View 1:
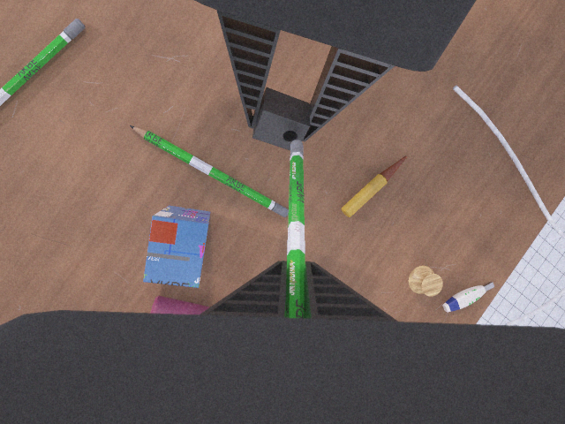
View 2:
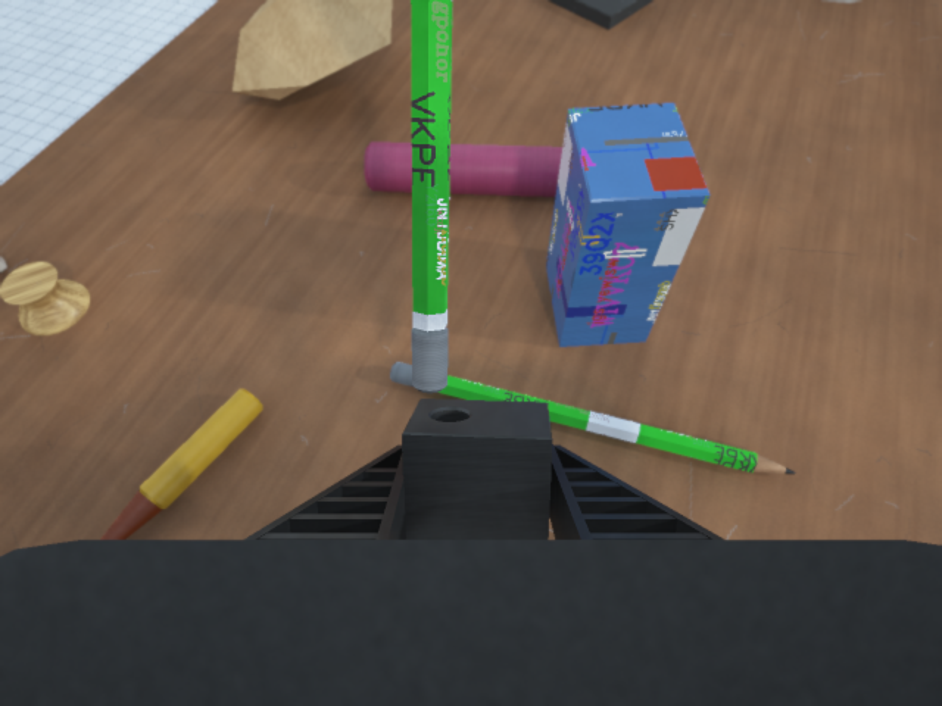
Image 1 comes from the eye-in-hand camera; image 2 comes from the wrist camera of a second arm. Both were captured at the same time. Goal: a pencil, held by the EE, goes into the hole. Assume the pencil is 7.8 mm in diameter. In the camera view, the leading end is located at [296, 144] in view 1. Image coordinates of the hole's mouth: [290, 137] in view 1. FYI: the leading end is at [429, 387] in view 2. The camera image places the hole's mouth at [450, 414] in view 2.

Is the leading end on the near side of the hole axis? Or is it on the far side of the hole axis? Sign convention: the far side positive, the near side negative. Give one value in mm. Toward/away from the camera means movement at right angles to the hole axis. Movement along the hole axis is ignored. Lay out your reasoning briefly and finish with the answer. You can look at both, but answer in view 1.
View 1: leading end at [296, 144], hole at [290, 137]
View 2: leading end at [429, 387], hole at [450, 414]
Let g be the gap along the axis, d the offset away from view 1's camera, and s the offset to the right in view 1
s ≈ 4.4 mm
In view 1 it looks 4.5 mm out along the axis: 0.59 g + 0.81 d - 0.01 s = 4.5
In view 2 it looks 5.9 mm out along the axis: 0.94 g + 0.34 d - 0.09 s = 5.9
Solving: g = 6.3 mm, d = 1.0 mm
=> 1.0
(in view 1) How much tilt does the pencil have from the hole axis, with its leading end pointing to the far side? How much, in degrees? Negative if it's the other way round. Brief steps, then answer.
Leading end at [296, 144]
50 mm back along its center line: [296, 194]
If it were straight, that would be at [295, 202]
The difference has a component of 7.5 px to the near side
At about 1.32 px/mm, that's 7.5 / 1.32 = 5.7 mm
Its rear end leans asin(5.7 / 50) = 7° that way, so its leading end points to the far side
=> 7
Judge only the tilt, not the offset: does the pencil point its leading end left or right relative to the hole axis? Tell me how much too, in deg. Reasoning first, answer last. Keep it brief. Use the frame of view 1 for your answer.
Leading end at [296, 144]
50 mm back along its center line: [296, 194]
If it were straight, that would be at [295, 202]
The difference has a component of 0.2 px right
At about 1.9 px/mm, that's 0.2 / 1.9 = 0.1 mm
Its rear end leans asin(0.1 / 50) = 0° that way
=> 0 degrees
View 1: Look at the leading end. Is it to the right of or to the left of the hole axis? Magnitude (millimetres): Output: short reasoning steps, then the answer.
Leading end at [296, 144], hole at [290, 137]
Gap along the axis ≈ 6.3 mm
Pushed straight in, it lands at [296, 138]
Its miss has a component of 6.8 px right
Scale that way ≈ 1.57 px/mm
Offset = 6.8 / 1.57 = 4.3 mm
=> 4.3 mm right
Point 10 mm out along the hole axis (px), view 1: [289, 146]
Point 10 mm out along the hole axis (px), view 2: [449, 371]
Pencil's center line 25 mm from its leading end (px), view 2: [430, 276]
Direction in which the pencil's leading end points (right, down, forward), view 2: [-0.03, 0.93, 0.36]
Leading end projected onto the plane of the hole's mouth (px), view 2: [430, 414]
